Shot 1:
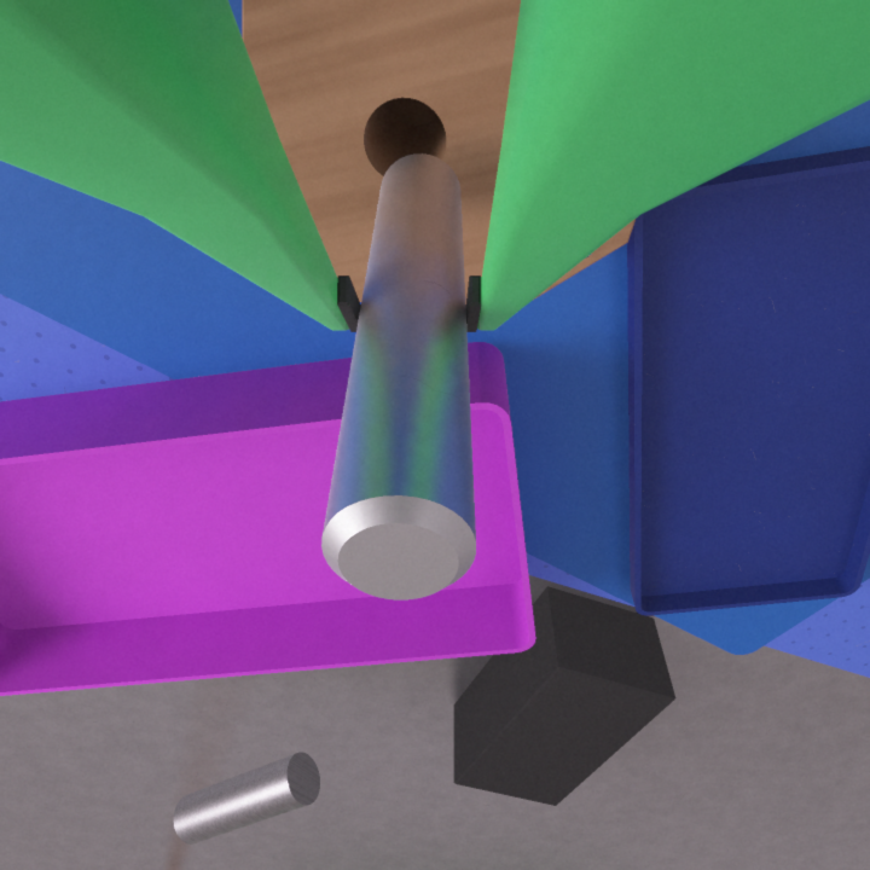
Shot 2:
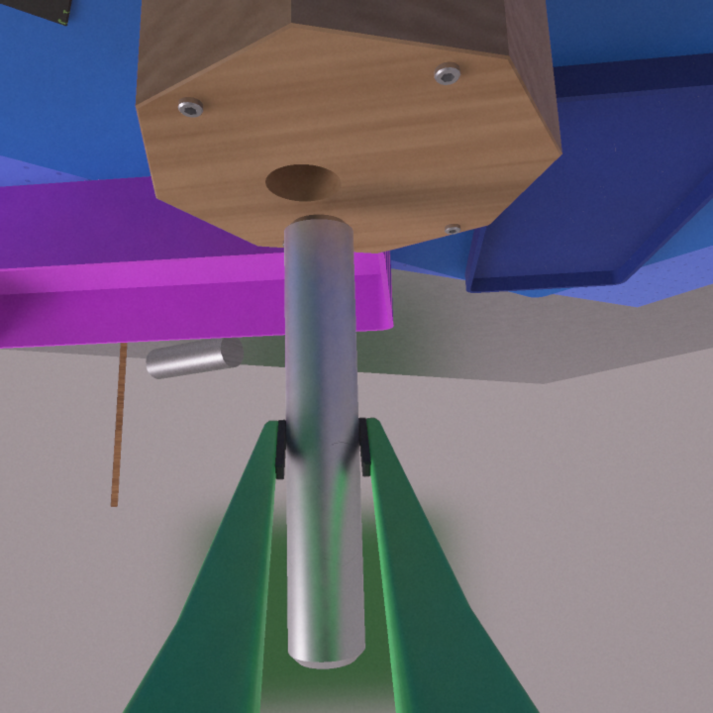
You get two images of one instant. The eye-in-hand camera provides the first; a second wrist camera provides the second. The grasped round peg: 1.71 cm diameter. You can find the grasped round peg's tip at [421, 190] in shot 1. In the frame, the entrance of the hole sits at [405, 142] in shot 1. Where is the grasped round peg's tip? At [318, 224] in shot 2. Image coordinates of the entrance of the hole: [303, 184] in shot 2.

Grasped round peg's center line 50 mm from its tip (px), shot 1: [413, 314]
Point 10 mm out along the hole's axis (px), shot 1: [402, 156]
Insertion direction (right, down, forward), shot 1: [0.01, -0.61, 0.79]
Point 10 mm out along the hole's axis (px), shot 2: [303, 223]
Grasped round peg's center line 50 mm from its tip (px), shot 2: [322, 426]
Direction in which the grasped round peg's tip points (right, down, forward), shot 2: [-0.03, -0.99, 0.16]
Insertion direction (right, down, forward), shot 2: [-0.03, -0.98, 0.21]
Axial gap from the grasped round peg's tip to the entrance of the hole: 7 mm
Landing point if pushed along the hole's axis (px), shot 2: [318, 200]
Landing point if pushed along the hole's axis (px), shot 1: [421, 180]
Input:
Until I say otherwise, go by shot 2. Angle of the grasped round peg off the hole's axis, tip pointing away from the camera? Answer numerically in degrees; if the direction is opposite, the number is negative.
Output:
-3
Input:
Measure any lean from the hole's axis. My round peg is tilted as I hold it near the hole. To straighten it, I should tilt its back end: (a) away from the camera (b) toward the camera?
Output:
b
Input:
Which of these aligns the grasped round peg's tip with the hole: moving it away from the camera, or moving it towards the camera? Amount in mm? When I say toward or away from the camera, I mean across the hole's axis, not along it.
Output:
Towards, 8 mm
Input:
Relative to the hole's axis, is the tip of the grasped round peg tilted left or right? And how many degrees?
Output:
0°
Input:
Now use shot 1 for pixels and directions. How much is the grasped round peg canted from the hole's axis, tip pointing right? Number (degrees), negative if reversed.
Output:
-1
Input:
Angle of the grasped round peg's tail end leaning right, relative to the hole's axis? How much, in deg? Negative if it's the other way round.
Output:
1
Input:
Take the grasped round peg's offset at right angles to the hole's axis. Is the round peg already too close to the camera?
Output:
No
